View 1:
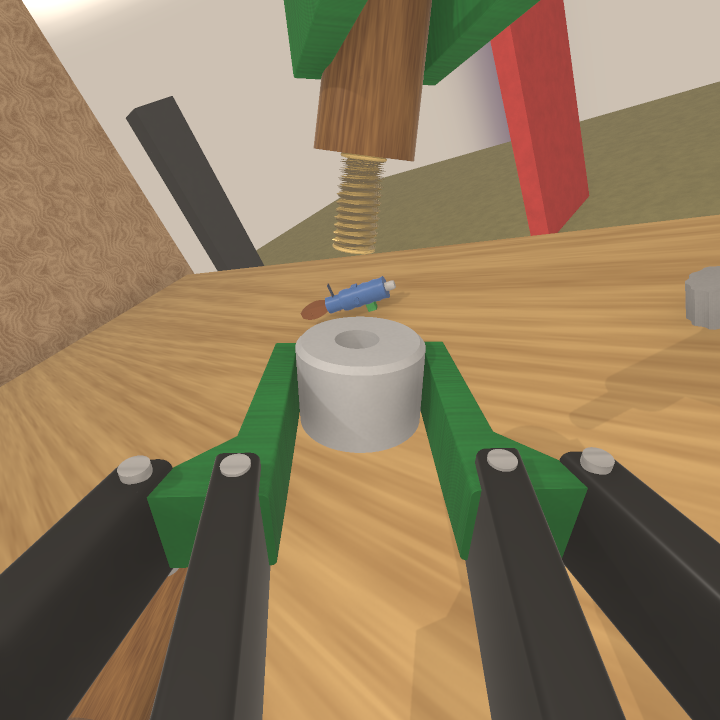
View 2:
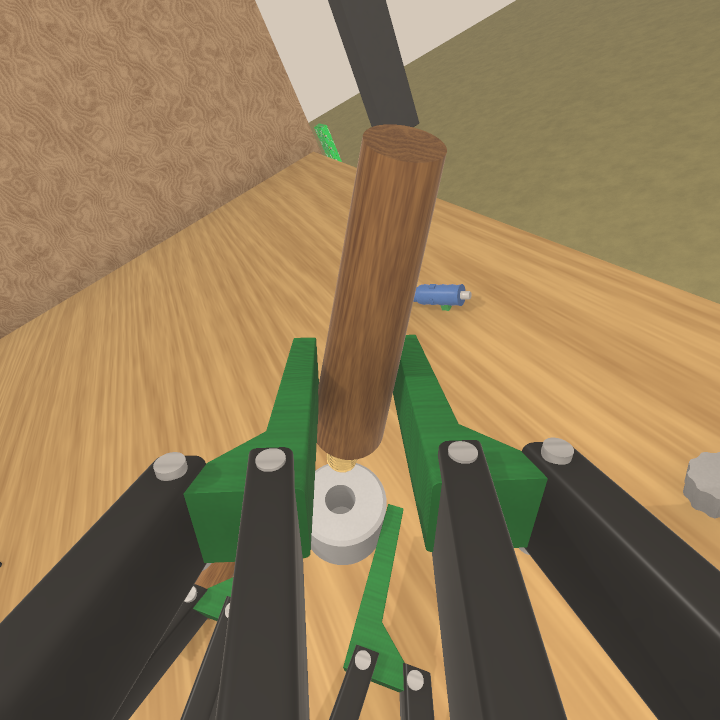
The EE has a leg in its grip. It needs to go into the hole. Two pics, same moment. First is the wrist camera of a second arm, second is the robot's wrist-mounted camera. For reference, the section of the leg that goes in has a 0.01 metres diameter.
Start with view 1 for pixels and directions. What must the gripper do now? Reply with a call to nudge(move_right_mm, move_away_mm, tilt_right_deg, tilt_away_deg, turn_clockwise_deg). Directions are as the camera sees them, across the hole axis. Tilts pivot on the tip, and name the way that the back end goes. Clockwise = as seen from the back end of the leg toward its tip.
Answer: nudge(0.8, -4.7, -6, -1, 0)
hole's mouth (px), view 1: (357,339)
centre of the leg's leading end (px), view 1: (353,249)
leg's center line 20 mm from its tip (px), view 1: (364,151)
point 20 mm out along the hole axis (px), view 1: (357,254)
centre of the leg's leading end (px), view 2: (341,458)
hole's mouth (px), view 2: (340,499)
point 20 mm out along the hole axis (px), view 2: (338,472)
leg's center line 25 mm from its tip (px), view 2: (350,416)
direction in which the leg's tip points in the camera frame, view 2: [-0.13, 0.65, 0.75]
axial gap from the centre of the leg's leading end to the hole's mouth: 20.0 mm
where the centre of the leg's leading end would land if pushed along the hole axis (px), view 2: (342,486)
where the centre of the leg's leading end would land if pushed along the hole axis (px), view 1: (353,330)
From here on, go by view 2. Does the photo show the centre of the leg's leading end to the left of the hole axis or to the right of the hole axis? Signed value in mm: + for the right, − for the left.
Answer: 1.1
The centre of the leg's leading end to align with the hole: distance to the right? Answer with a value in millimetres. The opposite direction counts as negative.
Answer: -1.1
